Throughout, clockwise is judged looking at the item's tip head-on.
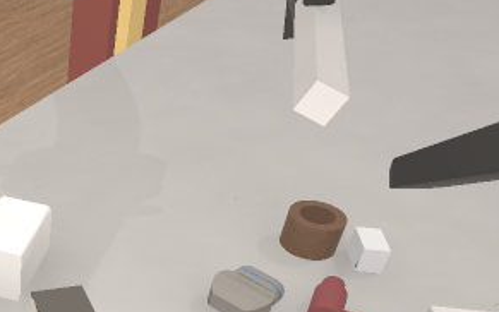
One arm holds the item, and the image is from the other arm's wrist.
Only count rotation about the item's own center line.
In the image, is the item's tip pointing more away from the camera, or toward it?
Toward
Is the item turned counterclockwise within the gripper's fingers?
No
